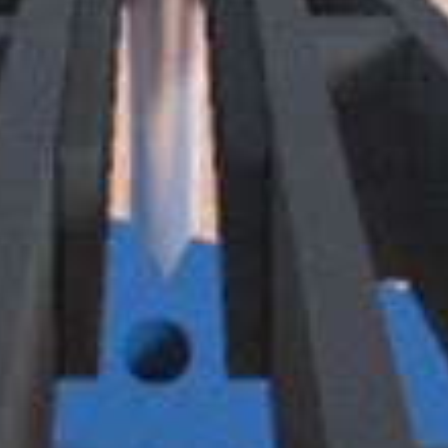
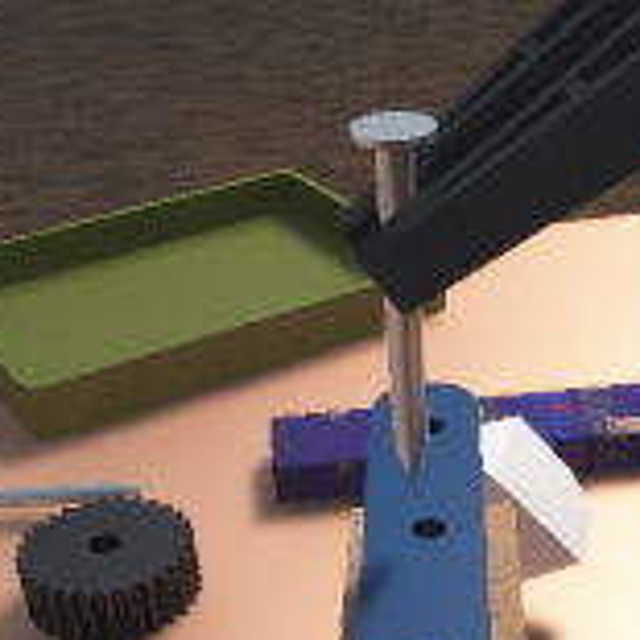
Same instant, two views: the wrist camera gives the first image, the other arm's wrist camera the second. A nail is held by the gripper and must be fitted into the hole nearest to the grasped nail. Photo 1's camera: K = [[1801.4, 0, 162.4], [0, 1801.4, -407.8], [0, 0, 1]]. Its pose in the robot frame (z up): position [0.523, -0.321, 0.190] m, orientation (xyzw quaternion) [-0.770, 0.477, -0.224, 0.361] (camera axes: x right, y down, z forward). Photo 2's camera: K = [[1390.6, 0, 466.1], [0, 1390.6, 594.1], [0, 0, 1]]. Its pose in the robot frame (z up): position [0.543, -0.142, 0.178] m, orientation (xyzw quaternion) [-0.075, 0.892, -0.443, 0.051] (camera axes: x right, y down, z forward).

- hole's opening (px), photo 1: (156, 350)
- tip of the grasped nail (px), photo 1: (162, 274)
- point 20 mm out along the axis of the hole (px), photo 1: (155, 187)
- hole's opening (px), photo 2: (428, 528)
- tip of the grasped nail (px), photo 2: (413, 485)
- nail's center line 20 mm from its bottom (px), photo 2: (405, 348)
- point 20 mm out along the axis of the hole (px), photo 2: (422, 397)
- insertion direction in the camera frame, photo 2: [0.03, 0.80, 0.60]
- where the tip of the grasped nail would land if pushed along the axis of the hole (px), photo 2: (416, 528)
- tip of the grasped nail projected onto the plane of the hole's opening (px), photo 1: (162, 327)
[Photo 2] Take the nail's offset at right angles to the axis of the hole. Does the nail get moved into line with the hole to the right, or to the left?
right
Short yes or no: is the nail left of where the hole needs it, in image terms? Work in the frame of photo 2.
Yes
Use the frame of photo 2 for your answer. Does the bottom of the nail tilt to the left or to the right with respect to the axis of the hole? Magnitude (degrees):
0°
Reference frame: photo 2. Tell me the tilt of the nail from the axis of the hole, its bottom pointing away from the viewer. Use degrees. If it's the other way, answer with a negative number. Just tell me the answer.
0
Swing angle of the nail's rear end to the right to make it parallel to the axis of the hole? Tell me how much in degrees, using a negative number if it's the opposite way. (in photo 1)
0
